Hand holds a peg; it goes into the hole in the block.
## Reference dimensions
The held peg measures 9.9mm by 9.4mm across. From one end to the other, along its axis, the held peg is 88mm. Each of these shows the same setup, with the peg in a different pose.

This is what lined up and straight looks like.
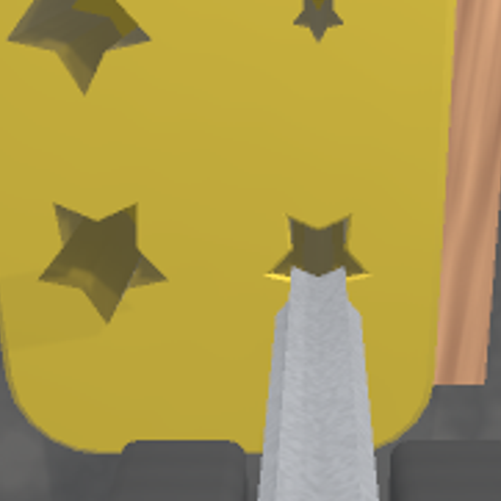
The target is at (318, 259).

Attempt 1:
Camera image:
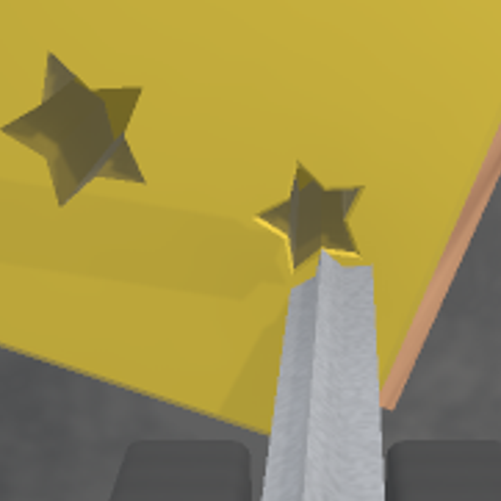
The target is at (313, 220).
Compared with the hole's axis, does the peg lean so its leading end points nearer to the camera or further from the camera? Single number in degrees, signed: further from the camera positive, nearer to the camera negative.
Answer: -1.2
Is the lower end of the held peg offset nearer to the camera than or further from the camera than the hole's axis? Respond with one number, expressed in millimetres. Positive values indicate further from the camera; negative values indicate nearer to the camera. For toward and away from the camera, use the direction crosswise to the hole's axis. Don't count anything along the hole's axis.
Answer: +7
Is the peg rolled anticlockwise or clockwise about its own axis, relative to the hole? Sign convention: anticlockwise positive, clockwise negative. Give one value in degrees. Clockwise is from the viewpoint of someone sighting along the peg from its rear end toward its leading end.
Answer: +2.6
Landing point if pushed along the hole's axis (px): (334, 274)
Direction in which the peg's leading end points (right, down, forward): [0.03, -0.50, 0.86]

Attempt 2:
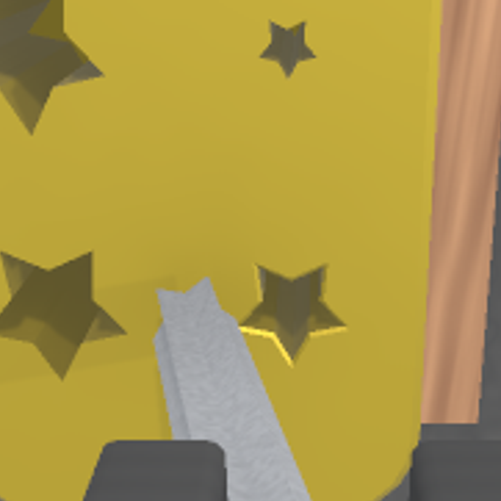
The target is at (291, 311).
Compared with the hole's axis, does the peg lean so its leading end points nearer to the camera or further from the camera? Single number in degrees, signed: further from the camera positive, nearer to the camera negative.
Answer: +3.6
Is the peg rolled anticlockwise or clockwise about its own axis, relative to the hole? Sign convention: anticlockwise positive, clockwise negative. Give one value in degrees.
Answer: +11.0
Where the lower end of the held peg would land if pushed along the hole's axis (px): (193, 307)
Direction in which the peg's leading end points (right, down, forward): [-0.20, -0.45, 0.87]

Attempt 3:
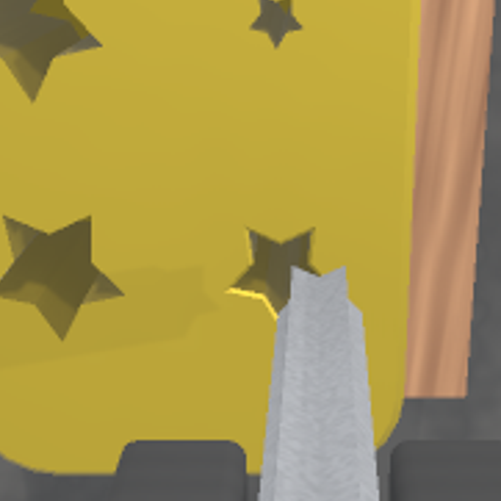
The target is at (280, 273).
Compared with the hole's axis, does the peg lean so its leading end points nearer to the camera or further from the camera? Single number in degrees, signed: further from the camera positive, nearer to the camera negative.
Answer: -0.1
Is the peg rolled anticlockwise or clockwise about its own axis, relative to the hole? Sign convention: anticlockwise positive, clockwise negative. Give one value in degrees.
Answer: +1.0
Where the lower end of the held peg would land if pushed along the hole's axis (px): (319, 274)
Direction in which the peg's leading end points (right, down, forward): [0.00, -0.48, 0.88]

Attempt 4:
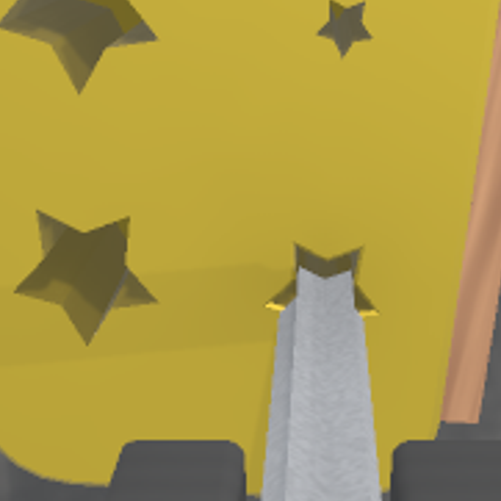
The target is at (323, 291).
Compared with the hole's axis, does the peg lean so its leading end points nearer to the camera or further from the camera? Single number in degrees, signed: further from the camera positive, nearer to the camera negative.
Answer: +0.1
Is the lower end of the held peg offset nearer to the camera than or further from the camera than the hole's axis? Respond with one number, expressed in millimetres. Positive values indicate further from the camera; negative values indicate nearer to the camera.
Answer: 0
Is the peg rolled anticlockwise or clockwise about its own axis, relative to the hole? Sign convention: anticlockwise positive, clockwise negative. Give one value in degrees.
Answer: 0.0
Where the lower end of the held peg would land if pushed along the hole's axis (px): (322, 295)
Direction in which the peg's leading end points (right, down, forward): [0.00, -0.48, 0.88]

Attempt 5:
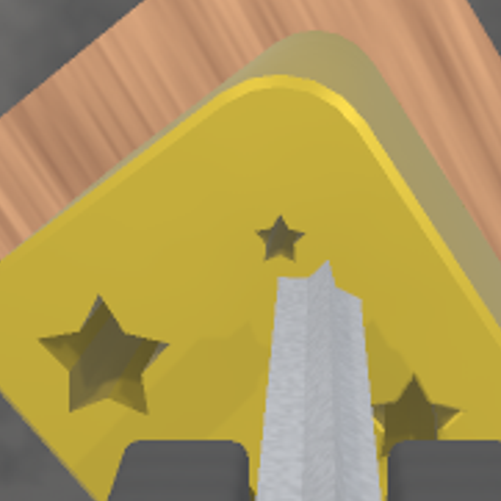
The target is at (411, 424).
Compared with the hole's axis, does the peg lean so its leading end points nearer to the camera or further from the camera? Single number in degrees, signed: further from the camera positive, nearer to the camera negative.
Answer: -2.0
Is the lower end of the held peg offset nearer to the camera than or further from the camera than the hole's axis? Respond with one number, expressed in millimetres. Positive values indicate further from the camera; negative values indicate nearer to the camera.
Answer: -19
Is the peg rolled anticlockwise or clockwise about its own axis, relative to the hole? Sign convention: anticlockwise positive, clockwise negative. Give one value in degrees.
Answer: -15.2
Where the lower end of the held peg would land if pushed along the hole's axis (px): (320, 281)
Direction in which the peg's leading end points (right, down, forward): [0.00, -0.48, 0.88]

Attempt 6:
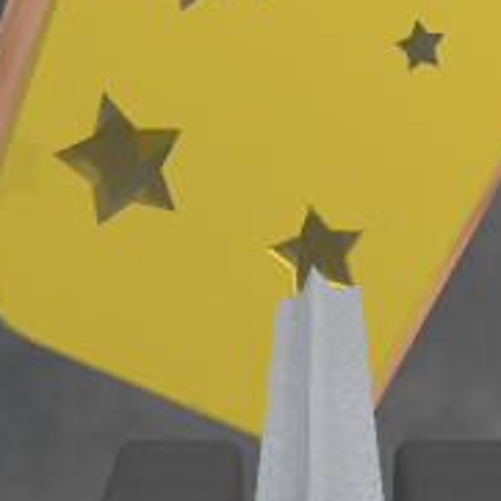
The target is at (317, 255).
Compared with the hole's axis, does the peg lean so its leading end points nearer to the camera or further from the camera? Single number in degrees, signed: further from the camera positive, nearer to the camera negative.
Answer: +0.4
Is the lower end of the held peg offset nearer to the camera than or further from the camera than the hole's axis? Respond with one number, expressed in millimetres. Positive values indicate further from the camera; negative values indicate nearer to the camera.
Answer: -1
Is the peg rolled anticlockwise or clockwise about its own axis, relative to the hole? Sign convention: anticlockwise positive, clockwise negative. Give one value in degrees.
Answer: 0.0
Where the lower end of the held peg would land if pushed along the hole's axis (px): (320, 252)
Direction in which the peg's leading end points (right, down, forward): [0.00, -0.47, 0.88]

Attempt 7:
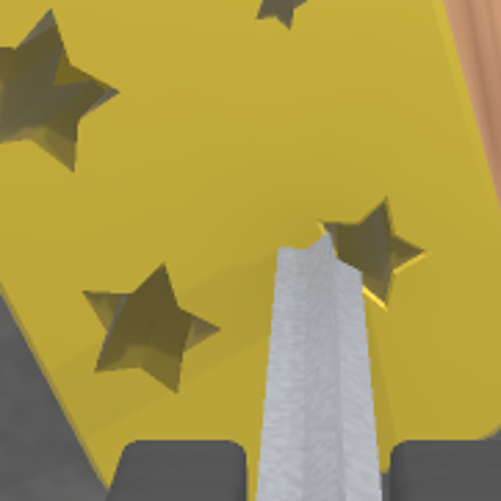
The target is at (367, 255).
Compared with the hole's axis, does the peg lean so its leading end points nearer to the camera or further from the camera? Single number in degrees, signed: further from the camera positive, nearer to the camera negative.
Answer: -2.4
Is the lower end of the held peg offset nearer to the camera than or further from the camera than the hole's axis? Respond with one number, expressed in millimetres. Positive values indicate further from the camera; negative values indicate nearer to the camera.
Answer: 0
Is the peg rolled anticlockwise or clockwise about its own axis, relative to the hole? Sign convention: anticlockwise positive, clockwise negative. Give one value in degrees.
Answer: -0.9
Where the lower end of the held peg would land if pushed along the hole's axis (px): (315, 262)
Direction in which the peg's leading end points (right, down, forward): [0.00, -0.53, 0.85]
